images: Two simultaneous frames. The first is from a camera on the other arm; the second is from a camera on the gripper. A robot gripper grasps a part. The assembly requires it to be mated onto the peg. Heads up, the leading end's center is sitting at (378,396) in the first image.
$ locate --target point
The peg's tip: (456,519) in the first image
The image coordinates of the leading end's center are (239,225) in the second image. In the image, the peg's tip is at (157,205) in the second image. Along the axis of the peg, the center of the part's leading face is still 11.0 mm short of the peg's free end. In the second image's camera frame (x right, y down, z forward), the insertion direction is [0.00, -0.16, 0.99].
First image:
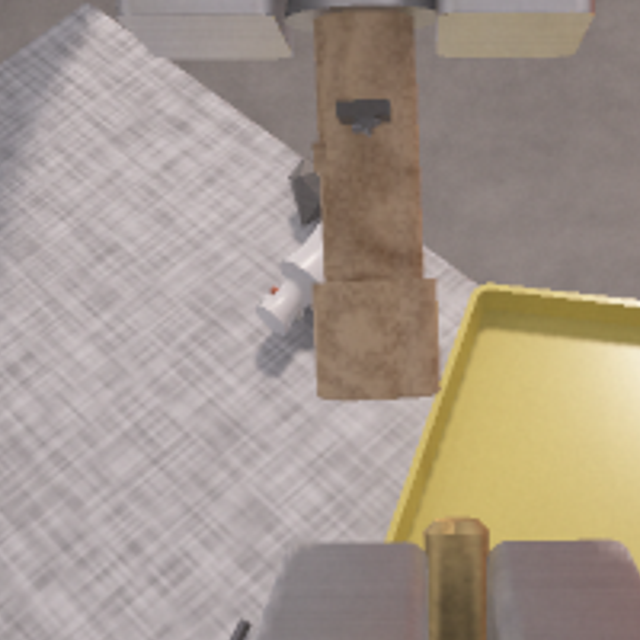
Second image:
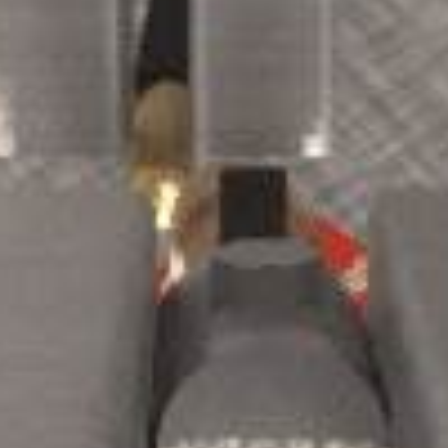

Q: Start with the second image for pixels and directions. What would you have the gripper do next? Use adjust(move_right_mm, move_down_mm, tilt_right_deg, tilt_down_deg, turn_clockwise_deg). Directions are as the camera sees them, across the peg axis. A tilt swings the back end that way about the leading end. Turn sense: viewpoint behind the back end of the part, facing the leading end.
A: adjust(-6.7, 1.3, -2, 1, 0)
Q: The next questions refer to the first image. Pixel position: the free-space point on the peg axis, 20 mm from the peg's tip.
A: (454,292)
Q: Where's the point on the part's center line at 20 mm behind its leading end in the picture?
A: (369,163)
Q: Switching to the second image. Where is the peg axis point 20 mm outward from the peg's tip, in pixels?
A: (148,275)
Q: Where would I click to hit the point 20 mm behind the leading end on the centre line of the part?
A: (250,296)
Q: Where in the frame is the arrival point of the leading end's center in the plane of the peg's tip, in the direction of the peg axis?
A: (239,189)
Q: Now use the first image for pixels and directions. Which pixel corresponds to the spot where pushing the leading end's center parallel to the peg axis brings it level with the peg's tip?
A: (380,522)
